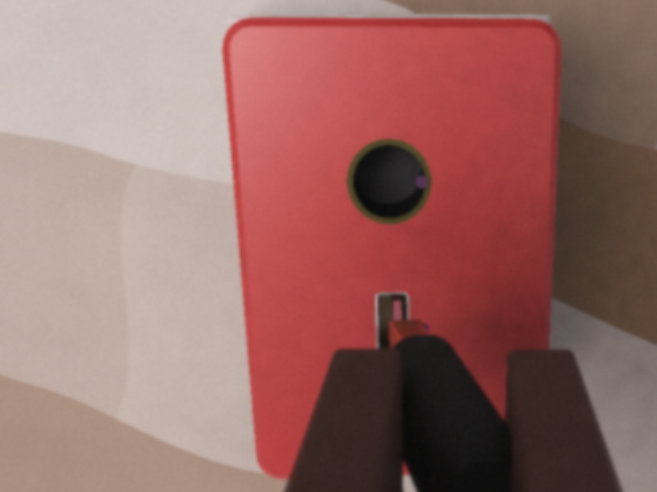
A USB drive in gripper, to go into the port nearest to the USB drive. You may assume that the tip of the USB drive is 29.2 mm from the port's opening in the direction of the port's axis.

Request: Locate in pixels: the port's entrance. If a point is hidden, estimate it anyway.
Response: [392, 329]
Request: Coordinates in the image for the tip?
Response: [405, 358]
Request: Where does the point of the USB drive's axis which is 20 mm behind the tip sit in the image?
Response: [432, 409]
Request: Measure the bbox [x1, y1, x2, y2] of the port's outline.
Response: [377, 293, 408, 363]
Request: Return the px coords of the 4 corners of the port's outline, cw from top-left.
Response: [377, 294], [406, 293], [408, 362], [379, 363]
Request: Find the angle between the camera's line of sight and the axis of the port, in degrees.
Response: 17
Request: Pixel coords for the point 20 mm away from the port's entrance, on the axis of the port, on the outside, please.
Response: [396, 367]
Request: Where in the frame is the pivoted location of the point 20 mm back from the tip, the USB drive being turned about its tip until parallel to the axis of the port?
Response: [411, 410]
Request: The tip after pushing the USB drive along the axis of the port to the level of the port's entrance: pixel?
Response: [398, 303]
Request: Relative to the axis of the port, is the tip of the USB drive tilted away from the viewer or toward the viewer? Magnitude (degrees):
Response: 1 degree toward
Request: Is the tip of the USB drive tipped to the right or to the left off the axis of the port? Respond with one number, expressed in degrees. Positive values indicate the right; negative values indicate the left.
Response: -8
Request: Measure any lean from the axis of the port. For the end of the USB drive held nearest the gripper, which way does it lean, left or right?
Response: right
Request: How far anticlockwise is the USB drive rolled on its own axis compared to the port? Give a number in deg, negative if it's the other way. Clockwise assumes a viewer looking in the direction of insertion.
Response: 0
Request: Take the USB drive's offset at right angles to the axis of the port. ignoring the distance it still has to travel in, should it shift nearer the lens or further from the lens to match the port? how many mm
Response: further from the lens, 4 mm
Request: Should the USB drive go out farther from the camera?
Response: Yes
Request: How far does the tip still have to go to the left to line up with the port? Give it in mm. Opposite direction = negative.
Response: 2
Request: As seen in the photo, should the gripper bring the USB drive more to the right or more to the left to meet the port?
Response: It should bring it more to the left.
